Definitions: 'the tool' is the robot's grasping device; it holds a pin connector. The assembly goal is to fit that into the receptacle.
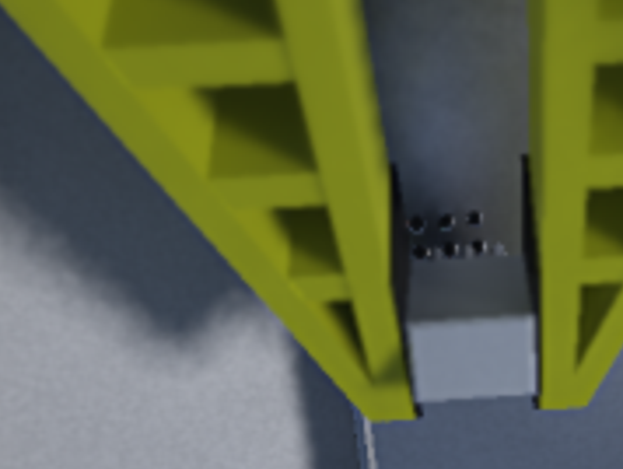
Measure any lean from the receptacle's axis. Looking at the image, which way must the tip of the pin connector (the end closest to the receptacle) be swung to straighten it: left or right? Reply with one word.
left
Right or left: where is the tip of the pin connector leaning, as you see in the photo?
right
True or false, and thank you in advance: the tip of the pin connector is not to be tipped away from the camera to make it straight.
False
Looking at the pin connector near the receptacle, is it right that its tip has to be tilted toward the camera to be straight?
No
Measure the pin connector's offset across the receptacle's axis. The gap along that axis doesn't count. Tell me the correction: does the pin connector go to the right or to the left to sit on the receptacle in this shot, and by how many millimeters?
To the left, 1.3 millimeters
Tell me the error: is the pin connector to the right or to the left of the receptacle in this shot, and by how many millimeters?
To the right, 1.3 millimeters
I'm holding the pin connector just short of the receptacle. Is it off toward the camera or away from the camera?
It's off away from the camera.
